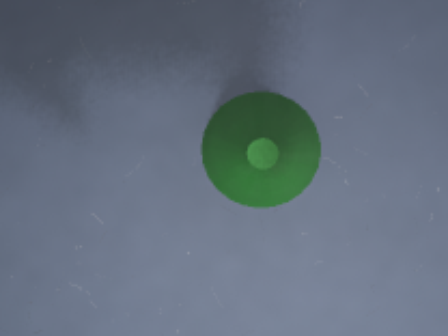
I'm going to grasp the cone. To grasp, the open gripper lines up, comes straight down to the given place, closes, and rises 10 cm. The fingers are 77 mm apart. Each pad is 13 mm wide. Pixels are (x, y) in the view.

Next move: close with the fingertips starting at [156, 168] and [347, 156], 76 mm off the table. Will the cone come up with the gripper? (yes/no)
yes
